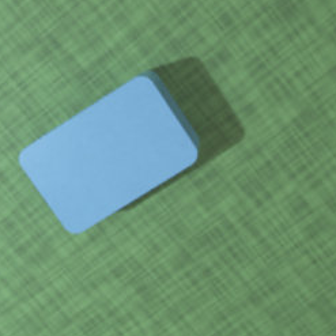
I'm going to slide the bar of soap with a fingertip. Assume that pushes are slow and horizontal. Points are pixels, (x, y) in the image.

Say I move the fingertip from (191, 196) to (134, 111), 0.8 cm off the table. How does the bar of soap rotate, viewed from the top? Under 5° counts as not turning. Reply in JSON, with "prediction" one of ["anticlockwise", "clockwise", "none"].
{"prediction": "anticlockwise"}
